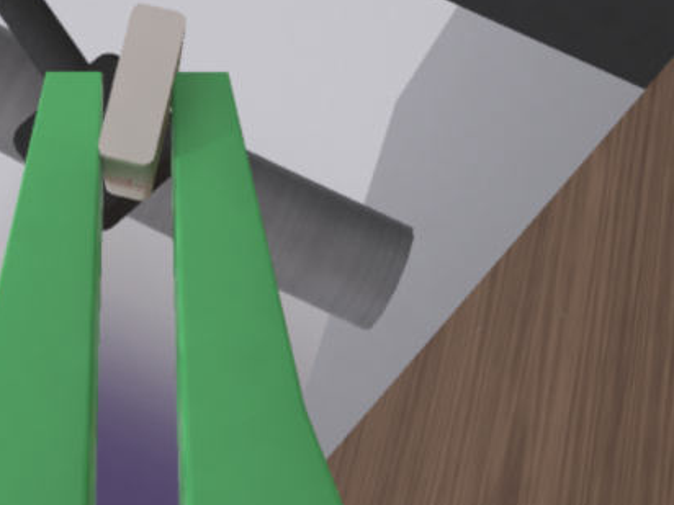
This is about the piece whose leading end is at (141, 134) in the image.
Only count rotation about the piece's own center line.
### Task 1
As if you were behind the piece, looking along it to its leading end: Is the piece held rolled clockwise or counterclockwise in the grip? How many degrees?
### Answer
13° clockwise

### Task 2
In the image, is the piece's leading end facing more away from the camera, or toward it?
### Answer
away

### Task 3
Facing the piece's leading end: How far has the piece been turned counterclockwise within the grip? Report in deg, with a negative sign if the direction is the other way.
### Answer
13

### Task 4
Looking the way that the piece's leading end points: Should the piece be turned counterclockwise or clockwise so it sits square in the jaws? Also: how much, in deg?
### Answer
13° counterclockwise

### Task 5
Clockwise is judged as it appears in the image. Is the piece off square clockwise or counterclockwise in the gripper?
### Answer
clockwise
